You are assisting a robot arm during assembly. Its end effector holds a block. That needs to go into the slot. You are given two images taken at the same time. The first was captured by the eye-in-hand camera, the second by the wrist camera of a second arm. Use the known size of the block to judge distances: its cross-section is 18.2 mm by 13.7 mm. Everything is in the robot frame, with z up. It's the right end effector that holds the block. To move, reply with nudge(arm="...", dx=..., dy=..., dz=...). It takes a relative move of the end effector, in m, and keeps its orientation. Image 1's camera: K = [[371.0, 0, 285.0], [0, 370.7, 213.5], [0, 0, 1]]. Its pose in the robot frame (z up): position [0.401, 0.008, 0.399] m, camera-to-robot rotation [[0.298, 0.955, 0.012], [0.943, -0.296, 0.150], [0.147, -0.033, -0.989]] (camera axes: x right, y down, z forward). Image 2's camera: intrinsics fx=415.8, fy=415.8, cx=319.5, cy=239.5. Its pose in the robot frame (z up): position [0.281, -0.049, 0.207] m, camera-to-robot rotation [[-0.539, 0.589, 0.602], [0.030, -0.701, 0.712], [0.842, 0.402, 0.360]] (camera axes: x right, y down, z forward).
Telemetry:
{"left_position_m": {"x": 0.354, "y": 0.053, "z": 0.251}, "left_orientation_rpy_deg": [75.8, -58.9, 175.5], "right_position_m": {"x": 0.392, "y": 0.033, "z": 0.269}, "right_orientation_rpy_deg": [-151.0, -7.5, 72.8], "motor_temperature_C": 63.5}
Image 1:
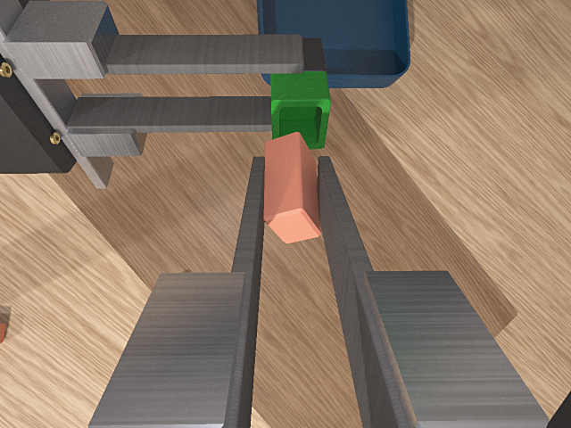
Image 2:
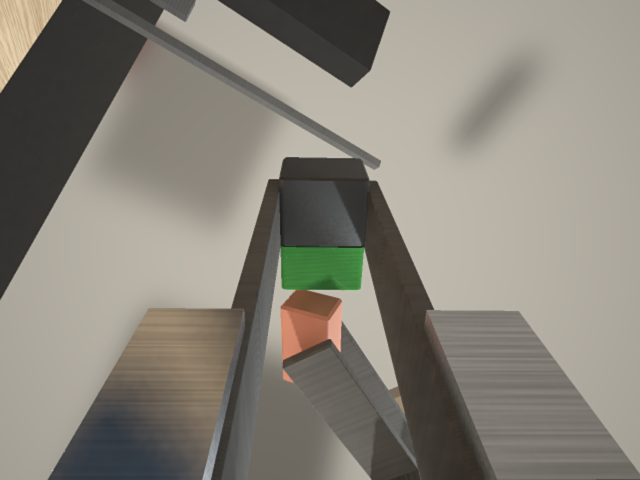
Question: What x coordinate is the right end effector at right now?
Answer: 0.392
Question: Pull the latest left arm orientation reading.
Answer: [75.8, -58.9, 175.5]
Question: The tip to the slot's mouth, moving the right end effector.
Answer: nudge(arm="right", dx=-0.008, dy=0.006, dz=-0.002)
